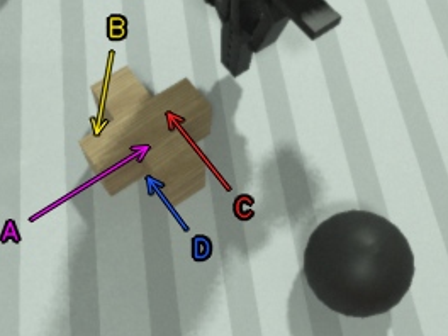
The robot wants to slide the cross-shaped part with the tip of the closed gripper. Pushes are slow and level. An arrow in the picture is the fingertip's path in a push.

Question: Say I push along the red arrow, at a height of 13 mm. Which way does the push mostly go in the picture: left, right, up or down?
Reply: up

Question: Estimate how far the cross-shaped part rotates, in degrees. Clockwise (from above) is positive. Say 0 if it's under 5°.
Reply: -26
